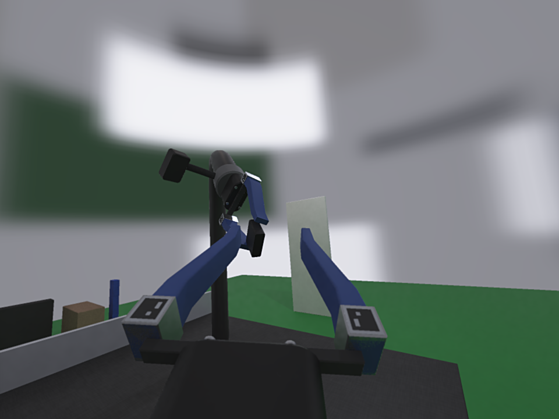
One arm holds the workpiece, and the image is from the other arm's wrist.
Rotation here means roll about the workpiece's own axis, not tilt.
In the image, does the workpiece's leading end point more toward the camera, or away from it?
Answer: toward
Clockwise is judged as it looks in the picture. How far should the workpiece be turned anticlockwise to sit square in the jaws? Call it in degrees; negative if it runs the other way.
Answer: -21
